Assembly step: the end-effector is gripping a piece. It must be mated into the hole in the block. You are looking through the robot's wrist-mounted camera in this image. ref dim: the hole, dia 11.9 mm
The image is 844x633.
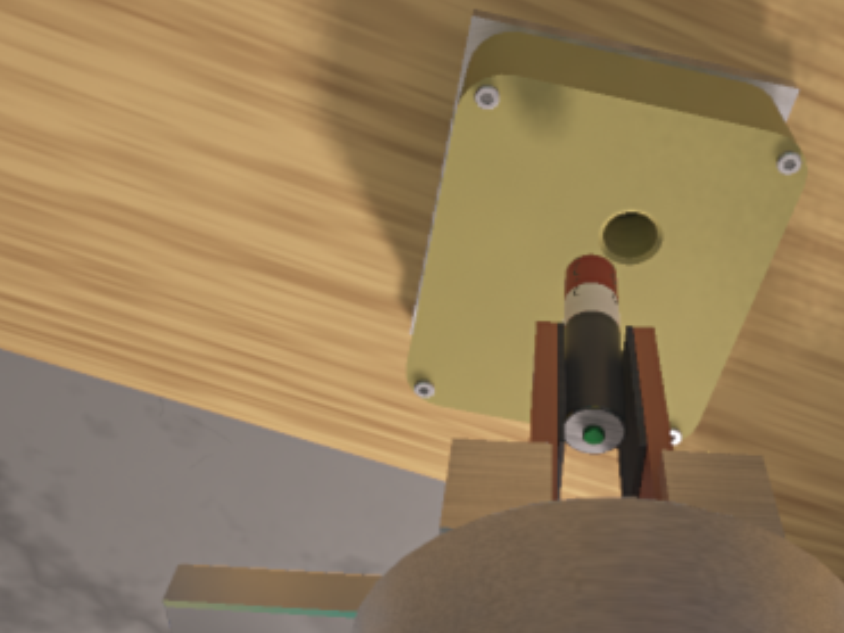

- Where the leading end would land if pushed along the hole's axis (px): (588, 236)
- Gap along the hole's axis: 14.8 mm
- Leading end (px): (590, 275)
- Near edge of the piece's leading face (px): (588, 254)

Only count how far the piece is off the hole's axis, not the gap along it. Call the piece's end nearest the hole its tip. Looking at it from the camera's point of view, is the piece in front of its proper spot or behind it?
front

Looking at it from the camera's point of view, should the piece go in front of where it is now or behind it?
behind
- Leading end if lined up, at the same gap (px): (636, 276)
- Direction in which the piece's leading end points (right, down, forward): [0.06, -0.50, 0.86]
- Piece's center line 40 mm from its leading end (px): (593, 414)
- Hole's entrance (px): (630, 237)

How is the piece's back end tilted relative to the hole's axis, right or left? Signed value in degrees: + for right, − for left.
-1.4
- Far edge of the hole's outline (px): (632, 260)
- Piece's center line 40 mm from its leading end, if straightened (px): (599, 415)
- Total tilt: 1.4°
